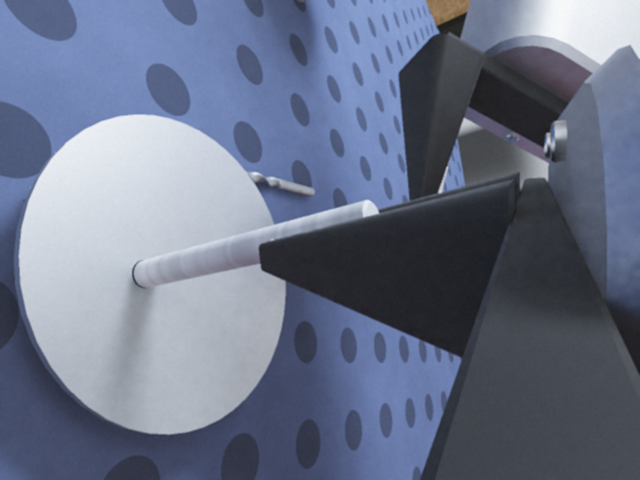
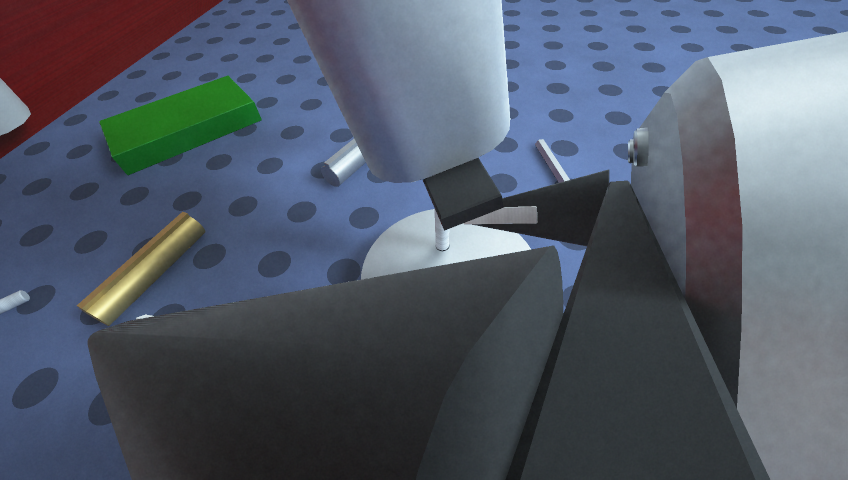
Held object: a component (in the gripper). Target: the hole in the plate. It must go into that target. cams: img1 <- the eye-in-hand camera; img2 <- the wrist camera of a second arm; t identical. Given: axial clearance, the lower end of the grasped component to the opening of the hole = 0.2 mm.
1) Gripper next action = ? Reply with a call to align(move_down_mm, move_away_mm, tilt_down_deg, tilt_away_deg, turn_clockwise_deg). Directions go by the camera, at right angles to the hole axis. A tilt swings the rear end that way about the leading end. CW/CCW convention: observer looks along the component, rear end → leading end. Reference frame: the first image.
align(-0.1, 0.0, 0, 0, 0)
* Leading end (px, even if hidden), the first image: [145, 274]
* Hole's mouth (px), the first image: [144, 274]
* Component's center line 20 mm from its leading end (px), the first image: [193, 262]
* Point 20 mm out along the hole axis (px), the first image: [192, 262]
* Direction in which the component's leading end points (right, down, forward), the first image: [-0.85, 0.20, 0.49]
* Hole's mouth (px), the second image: [442, 245]
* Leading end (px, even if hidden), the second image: [442, 245]
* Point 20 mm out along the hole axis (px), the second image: [442, 223]
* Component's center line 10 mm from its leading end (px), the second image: [442, 234]
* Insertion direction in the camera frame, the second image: [0.06, 0.64, 0.76]
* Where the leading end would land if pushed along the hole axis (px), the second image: [442, 245]
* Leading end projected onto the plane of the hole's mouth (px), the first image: [144, 274]
